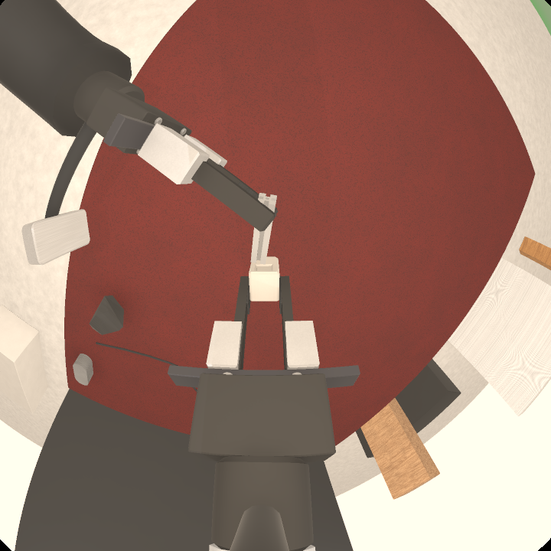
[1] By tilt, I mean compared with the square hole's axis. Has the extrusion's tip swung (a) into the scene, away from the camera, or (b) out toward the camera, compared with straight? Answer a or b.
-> a
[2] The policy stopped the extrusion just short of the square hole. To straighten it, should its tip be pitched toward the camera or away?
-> Its tip should be pitched toward the camera.
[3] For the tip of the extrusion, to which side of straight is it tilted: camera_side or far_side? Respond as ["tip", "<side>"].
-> ["tip", "far_side"]
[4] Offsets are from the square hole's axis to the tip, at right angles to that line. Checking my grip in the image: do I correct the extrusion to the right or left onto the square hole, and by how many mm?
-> Right, 3.1 mm
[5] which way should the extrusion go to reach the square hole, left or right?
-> right
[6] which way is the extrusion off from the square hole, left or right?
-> left
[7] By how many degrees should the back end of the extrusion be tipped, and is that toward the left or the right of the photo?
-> 6.5°, toward the left.
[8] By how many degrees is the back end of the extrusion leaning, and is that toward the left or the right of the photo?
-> 6.5°, toward the right.
